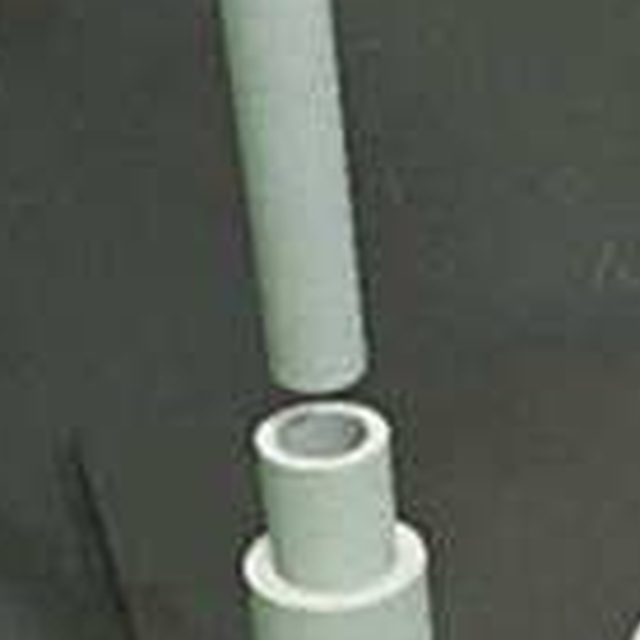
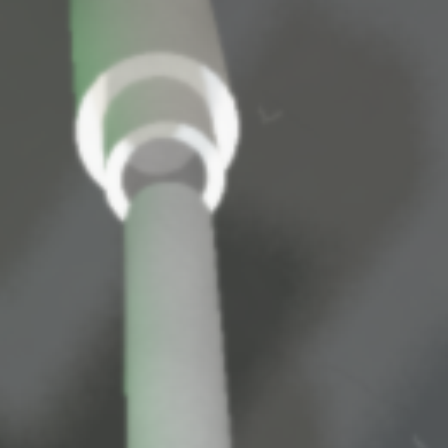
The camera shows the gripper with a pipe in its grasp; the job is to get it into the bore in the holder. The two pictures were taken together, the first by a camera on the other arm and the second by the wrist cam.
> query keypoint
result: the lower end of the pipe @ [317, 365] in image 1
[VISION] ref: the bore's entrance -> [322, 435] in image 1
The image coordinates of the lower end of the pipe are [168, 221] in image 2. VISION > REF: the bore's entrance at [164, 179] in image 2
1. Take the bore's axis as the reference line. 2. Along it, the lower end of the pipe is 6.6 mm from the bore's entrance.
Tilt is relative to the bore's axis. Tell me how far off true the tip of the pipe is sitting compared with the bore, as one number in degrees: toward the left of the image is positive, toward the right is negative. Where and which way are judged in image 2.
-2.4°
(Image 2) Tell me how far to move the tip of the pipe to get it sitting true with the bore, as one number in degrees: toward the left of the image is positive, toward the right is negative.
2.4°
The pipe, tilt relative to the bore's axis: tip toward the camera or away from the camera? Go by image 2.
toward
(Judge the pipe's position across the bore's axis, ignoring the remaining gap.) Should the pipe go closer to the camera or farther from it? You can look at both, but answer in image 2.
Closer
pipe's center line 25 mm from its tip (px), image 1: [281, 56]
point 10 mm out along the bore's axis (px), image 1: [309, 317]
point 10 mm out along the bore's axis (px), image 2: [171, 226]
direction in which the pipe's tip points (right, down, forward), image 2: [0.00, -0.56, 0.83]
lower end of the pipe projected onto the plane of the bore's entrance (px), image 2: [163, 190]
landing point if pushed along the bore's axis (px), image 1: [326, 441]
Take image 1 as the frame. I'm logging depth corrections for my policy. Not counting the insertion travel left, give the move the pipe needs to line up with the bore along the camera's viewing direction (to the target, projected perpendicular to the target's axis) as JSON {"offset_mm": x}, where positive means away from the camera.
{"offset_mm": 1}
